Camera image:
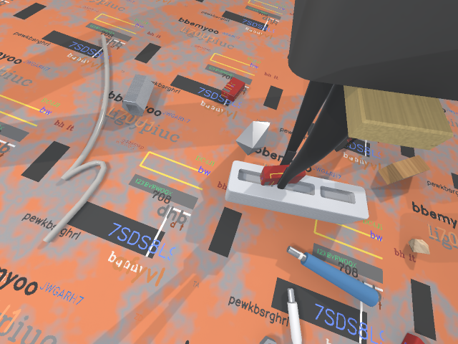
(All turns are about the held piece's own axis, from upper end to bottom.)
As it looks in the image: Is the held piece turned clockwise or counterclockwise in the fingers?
Counterclockwise
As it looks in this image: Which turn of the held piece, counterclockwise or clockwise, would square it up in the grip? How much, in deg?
Clockwise, 16 degrees
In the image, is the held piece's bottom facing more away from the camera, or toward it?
Away
